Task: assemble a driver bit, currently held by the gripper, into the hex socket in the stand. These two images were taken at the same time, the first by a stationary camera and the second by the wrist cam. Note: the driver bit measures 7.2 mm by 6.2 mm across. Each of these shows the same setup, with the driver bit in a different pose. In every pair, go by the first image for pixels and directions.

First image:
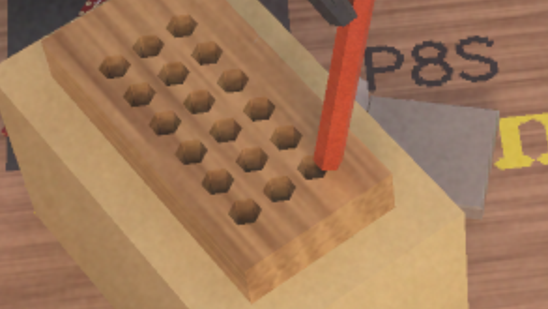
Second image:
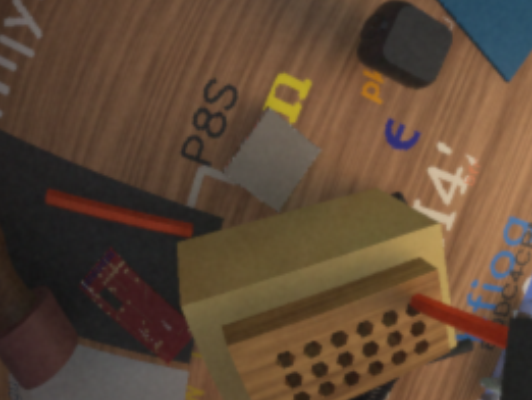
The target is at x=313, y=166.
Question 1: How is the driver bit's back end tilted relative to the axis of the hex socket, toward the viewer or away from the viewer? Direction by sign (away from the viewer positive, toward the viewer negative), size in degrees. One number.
1
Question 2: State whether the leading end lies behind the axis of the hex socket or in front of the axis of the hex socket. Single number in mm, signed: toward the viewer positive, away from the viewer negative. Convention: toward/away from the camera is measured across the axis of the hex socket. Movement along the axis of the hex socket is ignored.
-0.6
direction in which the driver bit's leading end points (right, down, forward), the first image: [-0.19, 0.60, 0.77]

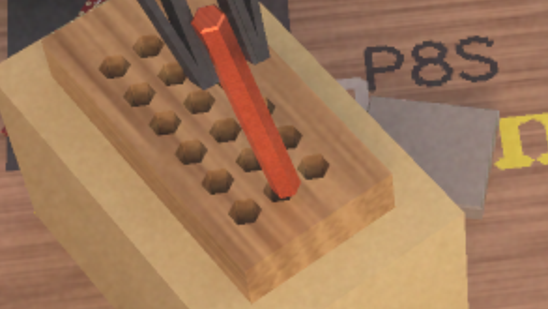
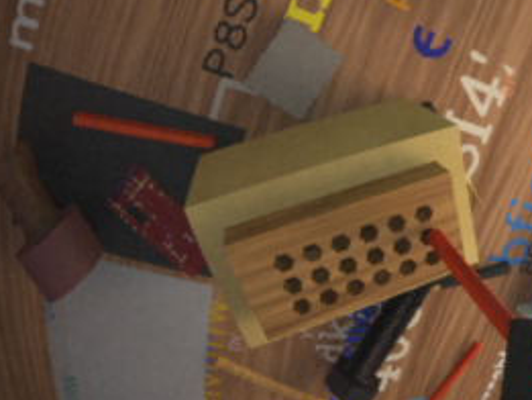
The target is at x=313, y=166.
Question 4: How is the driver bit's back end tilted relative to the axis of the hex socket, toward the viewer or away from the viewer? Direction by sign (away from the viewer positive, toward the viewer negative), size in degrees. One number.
-5
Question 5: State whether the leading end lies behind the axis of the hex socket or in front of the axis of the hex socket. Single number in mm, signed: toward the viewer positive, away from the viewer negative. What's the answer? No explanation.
5.8
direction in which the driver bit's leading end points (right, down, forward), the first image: [0.11, 0.47, 0.88]

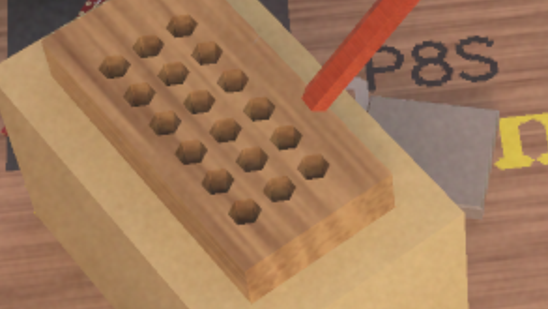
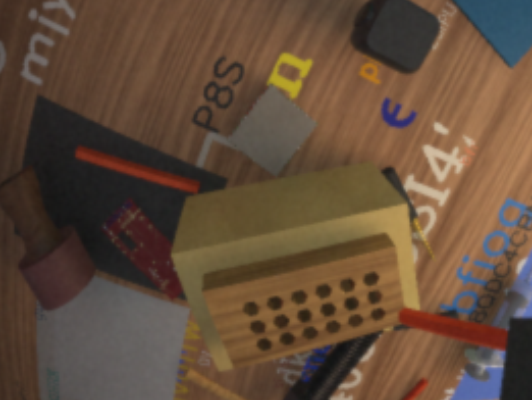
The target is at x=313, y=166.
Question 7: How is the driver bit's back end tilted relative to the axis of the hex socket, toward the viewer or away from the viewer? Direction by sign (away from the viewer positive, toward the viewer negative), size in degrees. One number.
-10
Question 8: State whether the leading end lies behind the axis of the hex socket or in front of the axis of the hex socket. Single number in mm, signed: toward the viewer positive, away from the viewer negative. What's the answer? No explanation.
3.7
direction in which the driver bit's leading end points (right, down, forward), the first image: [-0.47, 0.44, 0.77]

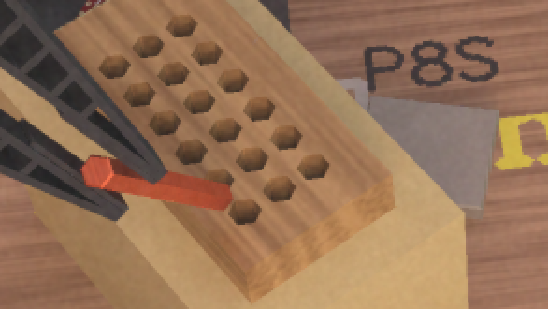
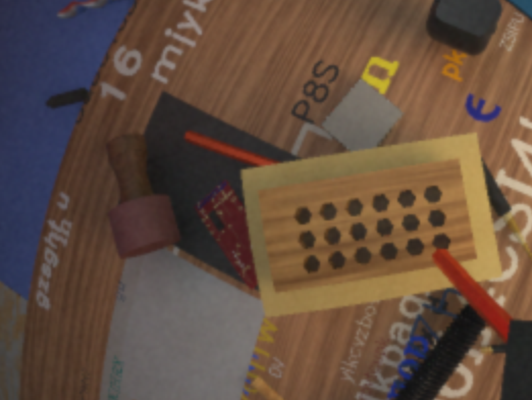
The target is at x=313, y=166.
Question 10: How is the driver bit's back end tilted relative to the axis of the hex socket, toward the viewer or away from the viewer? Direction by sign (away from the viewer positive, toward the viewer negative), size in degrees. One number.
-27
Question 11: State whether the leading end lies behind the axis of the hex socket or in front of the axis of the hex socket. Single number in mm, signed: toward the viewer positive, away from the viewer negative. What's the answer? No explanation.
9.2
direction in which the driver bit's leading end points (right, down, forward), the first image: [0.17, 0.09, 0.98]
